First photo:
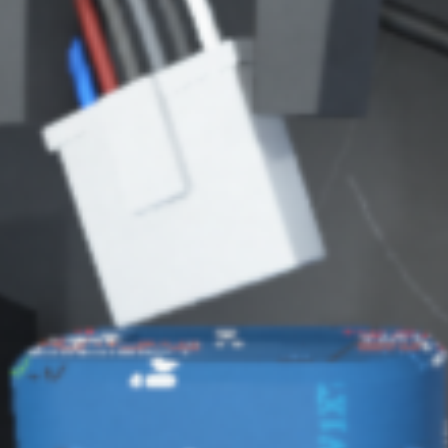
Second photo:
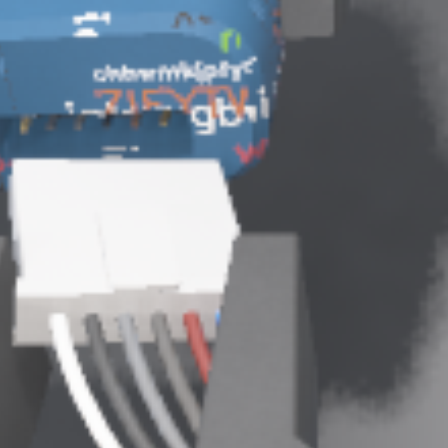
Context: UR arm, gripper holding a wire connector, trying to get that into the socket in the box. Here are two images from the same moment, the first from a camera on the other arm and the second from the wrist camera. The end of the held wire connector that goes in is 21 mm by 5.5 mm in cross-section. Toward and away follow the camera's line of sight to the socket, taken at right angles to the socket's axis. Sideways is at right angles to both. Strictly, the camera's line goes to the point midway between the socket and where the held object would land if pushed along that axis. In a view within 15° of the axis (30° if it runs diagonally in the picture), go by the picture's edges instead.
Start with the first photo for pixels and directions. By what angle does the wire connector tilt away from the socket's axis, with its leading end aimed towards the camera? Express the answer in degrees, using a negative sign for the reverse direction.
6

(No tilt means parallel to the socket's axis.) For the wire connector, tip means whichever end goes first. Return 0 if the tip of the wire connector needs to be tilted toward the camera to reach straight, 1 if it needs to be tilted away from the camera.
1

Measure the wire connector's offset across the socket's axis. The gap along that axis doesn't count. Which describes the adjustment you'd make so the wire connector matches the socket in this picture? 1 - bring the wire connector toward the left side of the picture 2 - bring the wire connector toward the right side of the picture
2

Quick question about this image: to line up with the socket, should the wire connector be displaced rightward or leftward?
It should be displaced rightward.

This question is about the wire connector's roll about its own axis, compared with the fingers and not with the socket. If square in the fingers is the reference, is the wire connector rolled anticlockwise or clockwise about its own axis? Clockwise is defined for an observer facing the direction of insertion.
clockwise

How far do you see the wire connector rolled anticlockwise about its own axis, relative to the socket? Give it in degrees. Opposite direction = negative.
-17

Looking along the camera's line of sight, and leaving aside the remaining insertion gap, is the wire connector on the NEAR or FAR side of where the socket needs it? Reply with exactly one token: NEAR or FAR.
FAR

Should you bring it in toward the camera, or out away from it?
In toward the camera

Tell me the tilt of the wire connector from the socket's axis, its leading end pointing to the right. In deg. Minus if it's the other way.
17

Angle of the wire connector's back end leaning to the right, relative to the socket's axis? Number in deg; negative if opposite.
-17
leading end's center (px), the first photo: (218, 293)
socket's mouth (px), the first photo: (237, 337)
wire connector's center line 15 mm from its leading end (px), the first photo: (167, 134)
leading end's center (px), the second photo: (114, 180)
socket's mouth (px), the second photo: (89, 135)
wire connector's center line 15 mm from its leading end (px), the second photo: (134, 281)
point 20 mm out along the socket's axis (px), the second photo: (44, 276)
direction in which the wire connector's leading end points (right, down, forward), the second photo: [-0.32, -0.67, 0.67]
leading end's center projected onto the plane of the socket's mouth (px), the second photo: (120, 158)
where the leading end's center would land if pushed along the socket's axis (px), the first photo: (219, 331)
